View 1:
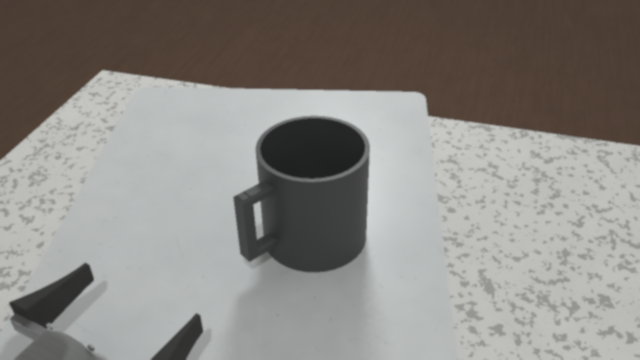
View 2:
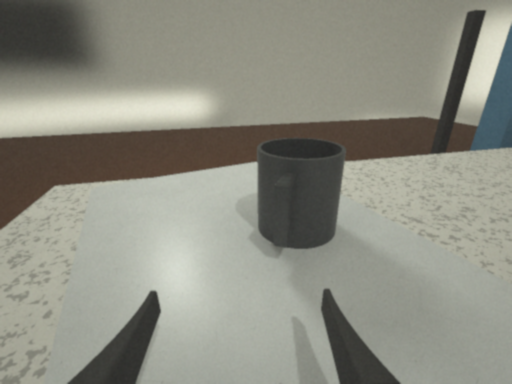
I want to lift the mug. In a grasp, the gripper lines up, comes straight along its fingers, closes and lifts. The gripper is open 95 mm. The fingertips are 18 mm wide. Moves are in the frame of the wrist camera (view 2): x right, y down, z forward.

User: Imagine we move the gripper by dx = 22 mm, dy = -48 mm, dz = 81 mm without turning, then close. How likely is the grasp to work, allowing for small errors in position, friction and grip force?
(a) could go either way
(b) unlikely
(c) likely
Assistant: c

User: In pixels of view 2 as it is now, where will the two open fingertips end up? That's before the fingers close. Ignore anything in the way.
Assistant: [217, 208] and [324, 207]

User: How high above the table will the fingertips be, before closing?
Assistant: 50 mm
